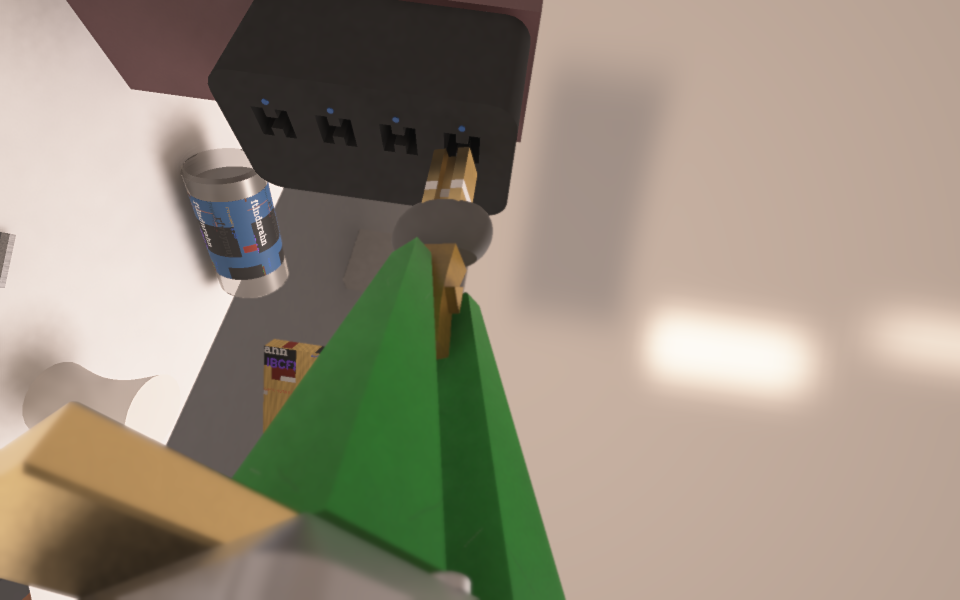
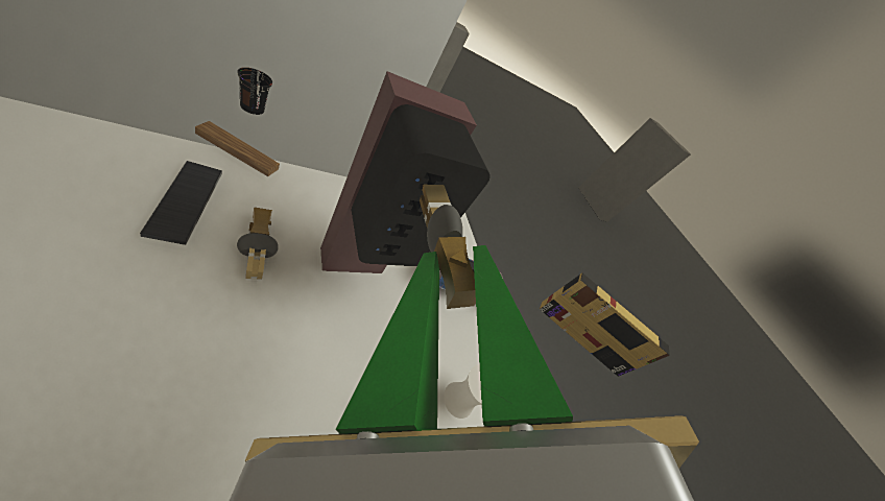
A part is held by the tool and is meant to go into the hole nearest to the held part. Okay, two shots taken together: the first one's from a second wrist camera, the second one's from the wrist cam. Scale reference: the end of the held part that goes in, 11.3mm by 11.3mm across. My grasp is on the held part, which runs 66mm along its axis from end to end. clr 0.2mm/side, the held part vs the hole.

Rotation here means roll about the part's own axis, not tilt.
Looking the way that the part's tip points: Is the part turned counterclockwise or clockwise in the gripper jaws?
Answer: clockwise
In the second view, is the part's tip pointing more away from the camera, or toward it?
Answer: away
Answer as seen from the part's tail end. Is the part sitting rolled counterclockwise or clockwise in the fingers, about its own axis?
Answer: clockwise
